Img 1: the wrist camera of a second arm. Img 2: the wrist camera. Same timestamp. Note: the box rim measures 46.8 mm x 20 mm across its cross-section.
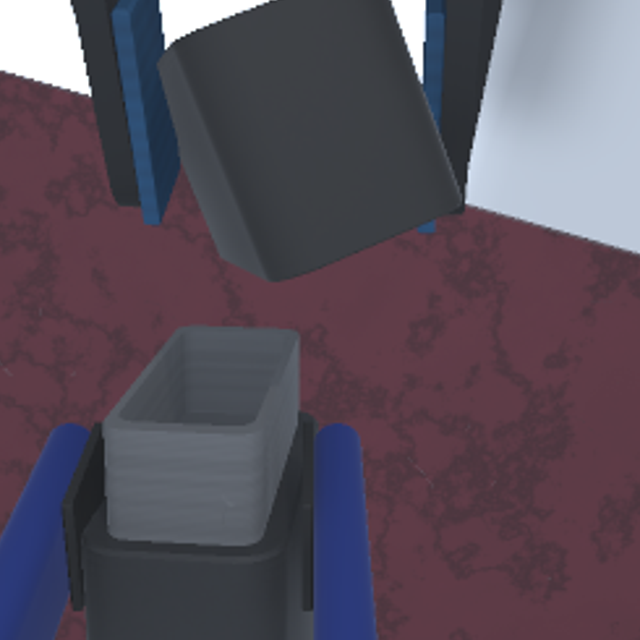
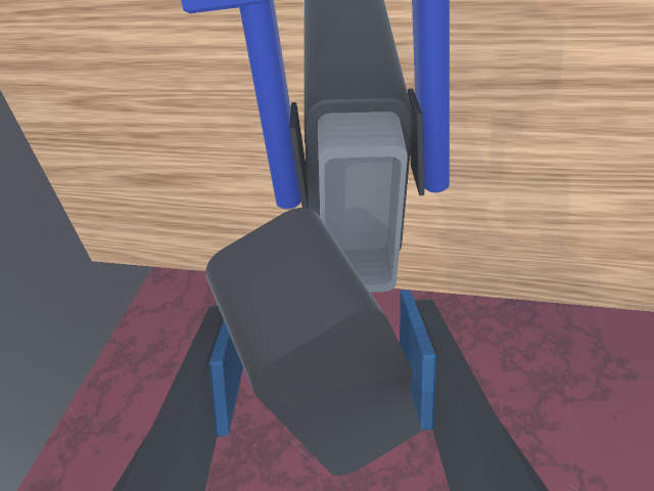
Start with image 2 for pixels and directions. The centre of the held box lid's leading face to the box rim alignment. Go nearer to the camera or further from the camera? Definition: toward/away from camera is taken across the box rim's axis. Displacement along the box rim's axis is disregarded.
Nearer
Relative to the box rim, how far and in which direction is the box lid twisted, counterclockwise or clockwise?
It's twisted 20° counterclockwise.
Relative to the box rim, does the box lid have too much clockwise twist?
No.
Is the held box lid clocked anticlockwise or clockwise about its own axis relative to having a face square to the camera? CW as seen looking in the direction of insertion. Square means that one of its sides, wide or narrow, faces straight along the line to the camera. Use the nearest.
Anticlockwise
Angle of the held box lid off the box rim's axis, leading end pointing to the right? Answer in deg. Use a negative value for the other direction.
-22
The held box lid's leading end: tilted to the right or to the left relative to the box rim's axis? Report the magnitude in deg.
Left, 22°
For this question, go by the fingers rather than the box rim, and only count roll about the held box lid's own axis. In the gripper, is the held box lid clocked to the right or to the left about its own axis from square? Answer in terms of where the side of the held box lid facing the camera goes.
Left
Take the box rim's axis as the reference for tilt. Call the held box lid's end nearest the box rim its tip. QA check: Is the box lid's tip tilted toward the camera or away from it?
The tip is tilted 2° toward the camera.
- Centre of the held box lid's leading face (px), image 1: [326, 233]
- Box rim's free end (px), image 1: [213, 371]
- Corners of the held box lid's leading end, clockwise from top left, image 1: [216, 256], [361, 196], [478, 201], [276, 287]
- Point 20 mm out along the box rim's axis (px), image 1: [211, 233]
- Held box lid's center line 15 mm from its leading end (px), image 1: [287, 133]
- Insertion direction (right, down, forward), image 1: [-0.01, 0.96, 0.27]
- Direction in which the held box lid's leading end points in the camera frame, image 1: [0.36, 0.91, 0.20]
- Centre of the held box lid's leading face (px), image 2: [298, 301]
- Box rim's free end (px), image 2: [360, 227]
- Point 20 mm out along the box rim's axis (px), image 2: [367, 285]
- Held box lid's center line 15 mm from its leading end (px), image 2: [325, 349]
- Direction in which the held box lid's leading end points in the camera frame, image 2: [-0.40, -0.62, 0.67]
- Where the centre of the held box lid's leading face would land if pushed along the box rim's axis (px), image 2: [299, 244]
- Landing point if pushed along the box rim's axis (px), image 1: [324, 365]
